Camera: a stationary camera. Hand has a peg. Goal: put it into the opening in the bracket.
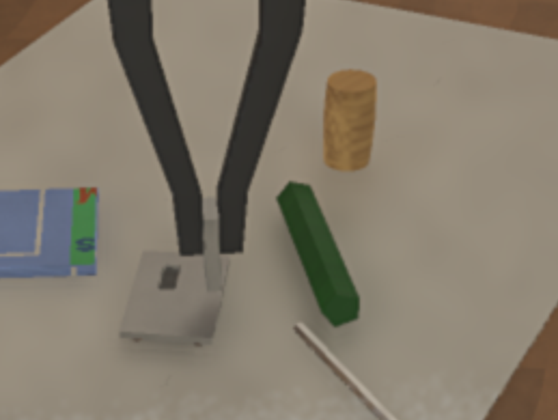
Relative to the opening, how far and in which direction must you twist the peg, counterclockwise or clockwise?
Twist it 12° clockwise.

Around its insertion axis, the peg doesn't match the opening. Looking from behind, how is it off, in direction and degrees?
Counter-clockwise by 12°

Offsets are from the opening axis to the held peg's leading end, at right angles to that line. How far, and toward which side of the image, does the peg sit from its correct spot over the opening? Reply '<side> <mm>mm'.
right 16mm

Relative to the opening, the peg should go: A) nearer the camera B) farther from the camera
B

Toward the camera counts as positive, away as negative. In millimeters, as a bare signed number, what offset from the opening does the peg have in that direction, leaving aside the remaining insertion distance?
15

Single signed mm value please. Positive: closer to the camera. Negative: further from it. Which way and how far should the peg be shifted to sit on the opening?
-15
